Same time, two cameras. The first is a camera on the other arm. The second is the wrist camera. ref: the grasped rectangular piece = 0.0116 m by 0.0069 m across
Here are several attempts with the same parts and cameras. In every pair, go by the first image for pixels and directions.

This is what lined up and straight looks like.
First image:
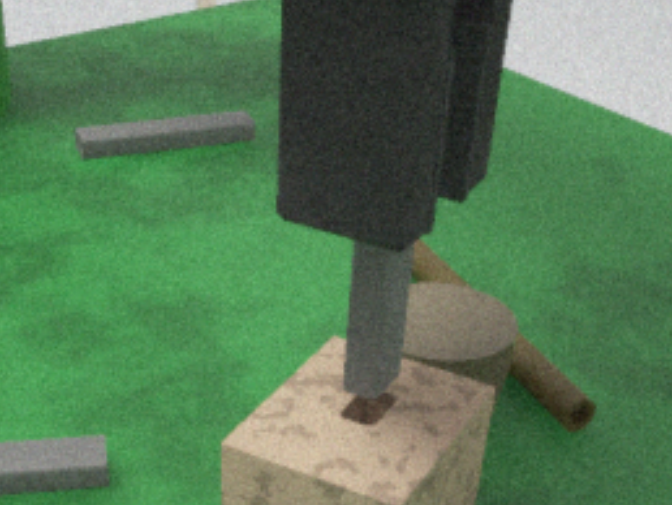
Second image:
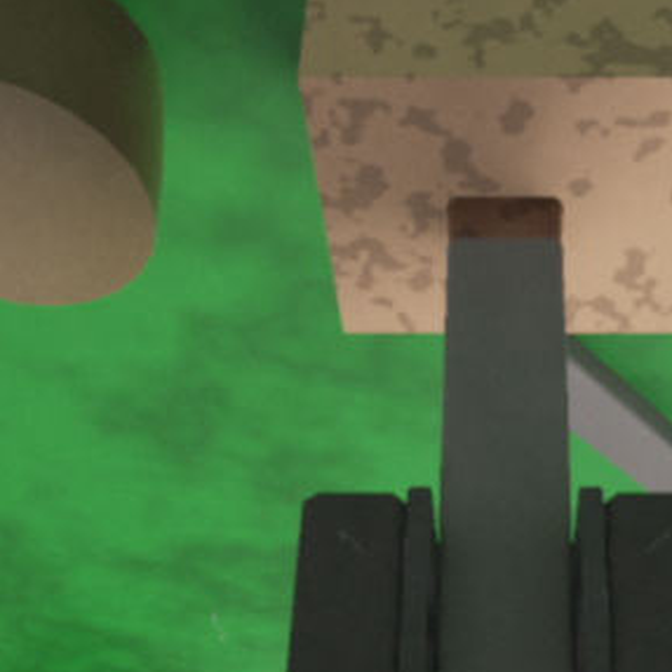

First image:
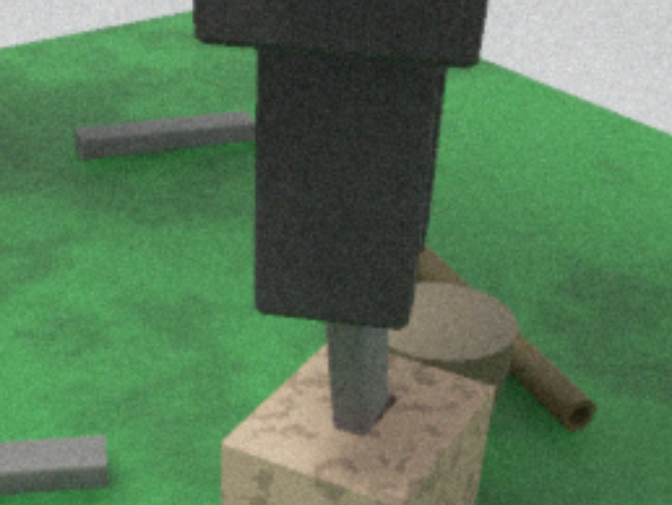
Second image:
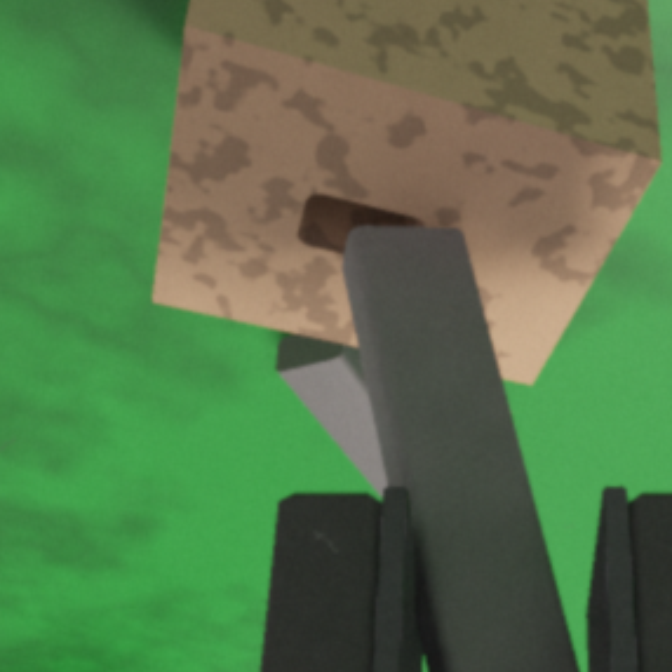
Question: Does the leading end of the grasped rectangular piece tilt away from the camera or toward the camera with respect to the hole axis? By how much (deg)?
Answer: away, 12 deg
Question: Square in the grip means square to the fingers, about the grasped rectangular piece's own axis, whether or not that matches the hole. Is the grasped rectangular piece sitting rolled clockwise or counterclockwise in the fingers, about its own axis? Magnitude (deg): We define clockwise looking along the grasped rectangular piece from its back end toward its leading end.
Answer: clockwise, 16 deg
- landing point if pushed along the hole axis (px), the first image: (360, 417)

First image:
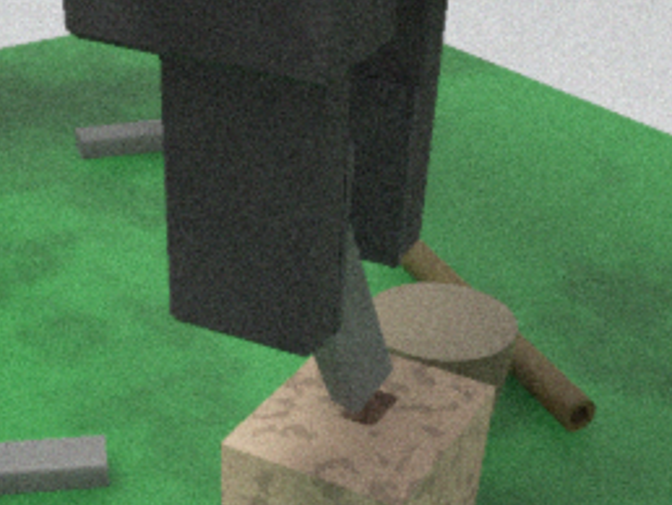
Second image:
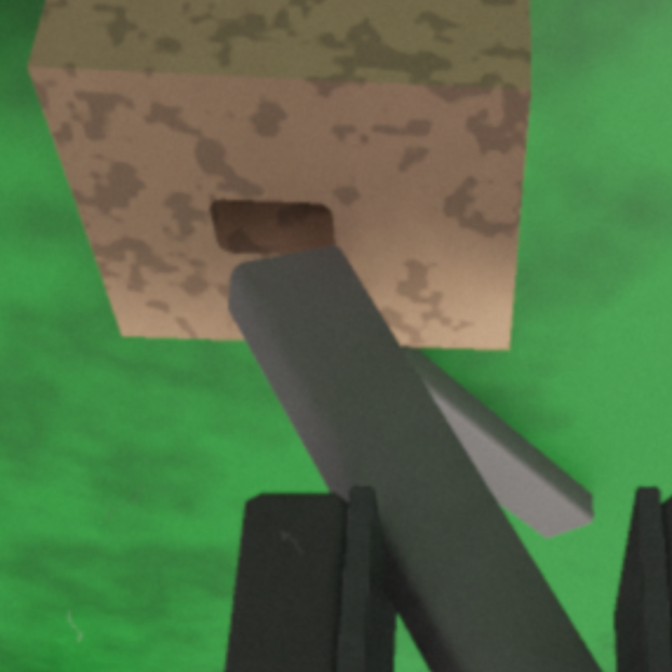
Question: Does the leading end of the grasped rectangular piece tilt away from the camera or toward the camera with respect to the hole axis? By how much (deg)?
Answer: away, 26 deg
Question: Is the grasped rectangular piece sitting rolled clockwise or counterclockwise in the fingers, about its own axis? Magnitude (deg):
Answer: clockwise, 17 deg
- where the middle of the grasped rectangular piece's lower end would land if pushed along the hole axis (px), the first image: (359, 407)

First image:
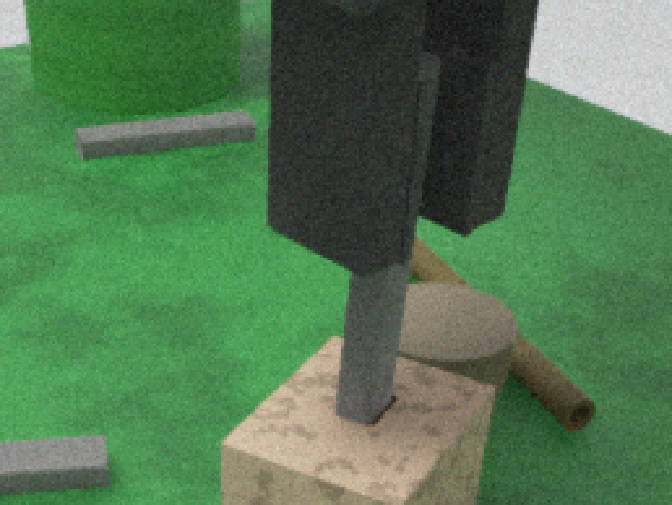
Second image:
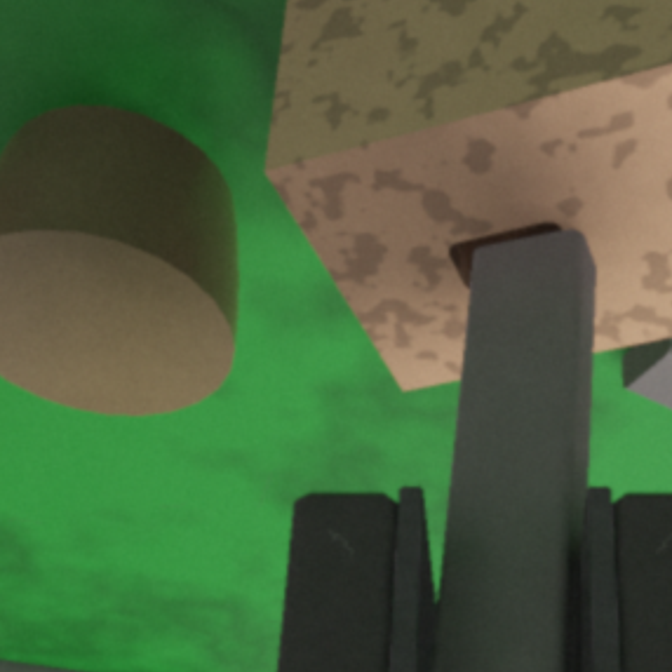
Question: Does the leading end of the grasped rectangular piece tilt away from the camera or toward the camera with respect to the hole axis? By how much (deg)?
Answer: toward, 3 deg
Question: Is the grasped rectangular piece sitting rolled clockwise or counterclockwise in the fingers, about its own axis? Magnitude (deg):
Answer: counterclockwise, 19 deg
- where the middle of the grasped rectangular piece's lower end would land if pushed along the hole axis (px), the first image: (362, 412)

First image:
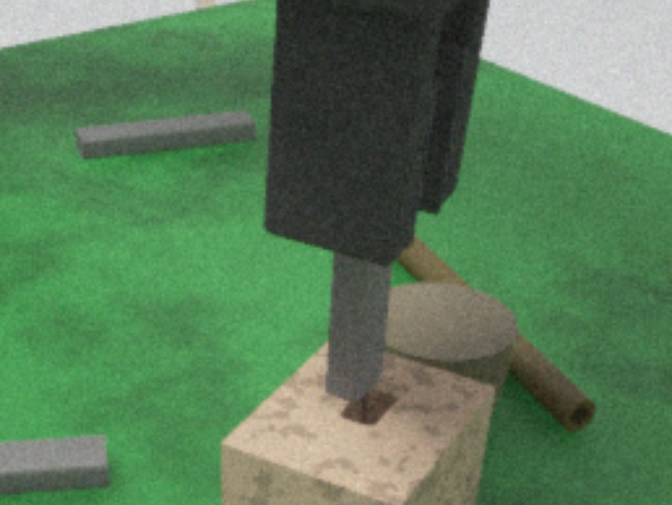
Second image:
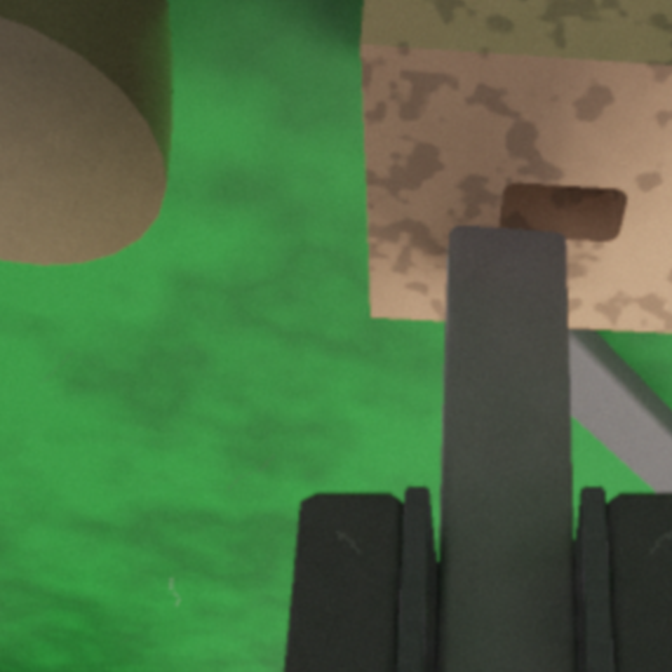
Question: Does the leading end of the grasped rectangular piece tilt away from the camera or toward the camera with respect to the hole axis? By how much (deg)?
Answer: 0 deg
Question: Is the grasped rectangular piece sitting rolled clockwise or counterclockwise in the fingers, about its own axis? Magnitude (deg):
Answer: clockwise, 6 deg
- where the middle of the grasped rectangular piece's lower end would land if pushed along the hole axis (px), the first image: (353, 384)
